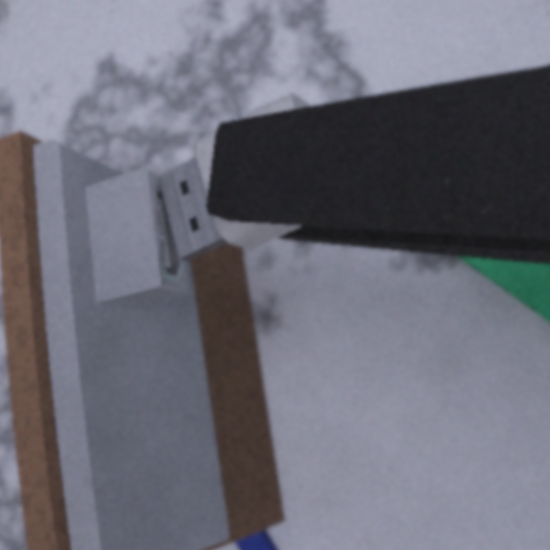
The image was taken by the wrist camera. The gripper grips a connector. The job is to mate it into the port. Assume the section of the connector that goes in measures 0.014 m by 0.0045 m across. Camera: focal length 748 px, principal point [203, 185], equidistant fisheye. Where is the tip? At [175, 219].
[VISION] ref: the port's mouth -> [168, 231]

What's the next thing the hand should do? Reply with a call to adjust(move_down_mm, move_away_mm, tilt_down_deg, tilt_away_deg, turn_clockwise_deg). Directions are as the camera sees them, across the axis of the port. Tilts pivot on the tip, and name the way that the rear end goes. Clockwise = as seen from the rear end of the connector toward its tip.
adjust(1.4, -1.1, 9, 3, 0)
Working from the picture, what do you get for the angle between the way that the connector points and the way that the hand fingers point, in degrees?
26
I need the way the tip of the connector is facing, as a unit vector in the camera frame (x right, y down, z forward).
[-0.80, 0.42, 0.43]
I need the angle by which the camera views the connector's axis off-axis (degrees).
61
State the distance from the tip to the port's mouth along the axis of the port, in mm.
1.2
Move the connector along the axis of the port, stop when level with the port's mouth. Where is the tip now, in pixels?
[168, 221]
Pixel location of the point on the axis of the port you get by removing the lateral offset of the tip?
[175, 229]
